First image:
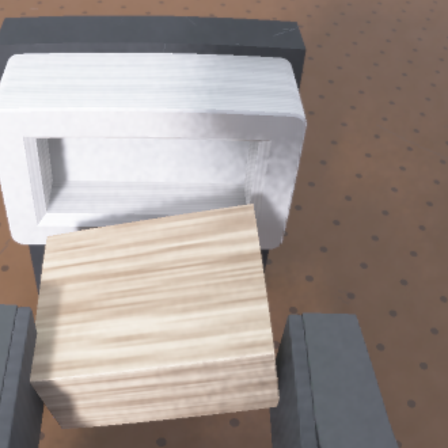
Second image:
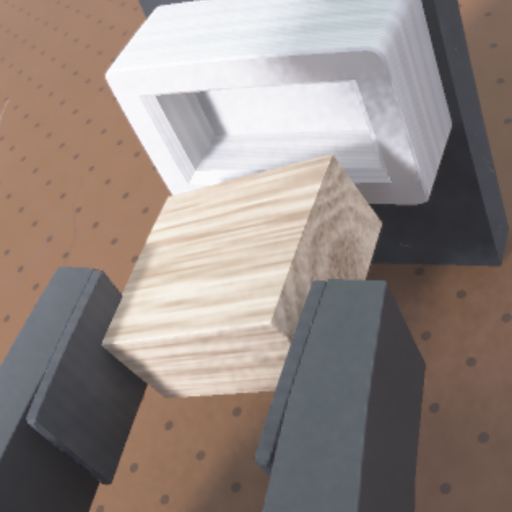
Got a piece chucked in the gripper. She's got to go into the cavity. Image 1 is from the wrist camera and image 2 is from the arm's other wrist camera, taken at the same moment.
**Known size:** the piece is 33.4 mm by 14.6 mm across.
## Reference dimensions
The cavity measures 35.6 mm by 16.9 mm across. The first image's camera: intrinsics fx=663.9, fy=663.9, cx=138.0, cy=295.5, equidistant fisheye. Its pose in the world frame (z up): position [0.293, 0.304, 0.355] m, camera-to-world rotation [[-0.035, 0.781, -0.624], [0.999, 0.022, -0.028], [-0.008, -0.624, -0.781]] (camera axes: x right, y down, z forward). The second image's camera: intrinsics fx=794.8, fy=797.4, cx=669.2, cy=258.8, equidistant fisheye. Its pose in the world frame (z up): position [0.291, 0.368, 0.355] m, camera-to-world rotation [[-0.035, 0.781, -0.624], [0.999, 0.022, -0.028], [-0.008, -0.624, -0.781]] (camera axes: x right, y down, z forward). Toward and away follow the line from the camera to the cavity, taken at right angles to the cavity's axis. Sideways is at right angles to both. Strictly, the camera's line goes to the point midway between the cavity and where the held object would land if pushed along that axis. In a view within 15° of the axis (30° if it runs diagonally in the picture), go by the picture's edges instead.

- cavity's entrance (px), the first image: (146, 184)
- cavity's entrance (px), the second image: (260, 137)
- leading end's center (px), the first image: (157, 249)

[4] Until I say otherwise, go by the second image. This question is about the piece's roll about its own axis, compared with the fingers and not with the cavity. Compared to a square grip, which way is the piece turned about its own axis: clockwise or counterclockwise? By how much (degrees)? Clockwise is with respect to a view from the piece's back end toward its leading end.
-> counterclockwise, 13°
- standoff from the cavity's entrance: 8 mm
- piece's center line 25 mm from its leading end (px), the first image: (158, 379)

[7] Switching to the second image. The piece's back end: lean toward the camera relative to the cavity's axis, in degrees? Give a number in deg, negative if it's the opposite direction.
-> 1
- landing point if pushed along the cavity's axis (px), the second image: (287, 171)
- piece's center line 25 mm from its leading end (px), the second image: (215, 348)
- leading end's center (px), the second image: (270, 208)
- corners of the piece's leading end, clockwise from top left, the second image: (168, 195), (333, 153), (382, 222), (220, 253)

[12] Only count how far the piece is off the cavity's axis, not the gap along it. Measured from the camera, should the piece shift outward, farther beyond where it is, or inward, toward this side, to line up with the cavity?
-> Inward

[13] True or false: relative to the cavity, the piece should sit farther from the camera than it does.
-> False

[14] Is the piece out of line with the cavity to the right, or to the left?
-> right
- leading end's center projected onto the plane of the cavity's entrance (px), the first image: (157, 216)
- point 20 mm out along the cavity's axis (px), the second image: (210, 239)

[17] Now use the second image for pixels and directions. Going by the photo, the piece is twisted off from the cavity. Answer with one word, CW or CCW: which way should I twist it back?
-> CW

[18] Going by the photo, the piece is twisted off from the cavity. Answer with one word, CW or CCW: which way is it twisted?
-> CCW
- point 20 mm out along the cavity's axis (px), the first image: (143, 277)
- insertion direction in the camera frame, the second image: [0.03, -0.78, 0.62]

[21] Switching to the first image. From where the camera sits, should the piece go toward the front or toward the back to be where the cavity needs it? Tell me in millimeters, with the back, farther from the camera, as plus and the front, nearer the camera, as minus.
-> -7 mm

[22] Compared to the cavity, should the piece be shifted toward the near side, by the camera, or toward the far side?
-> Toward the near side, 7 mm.
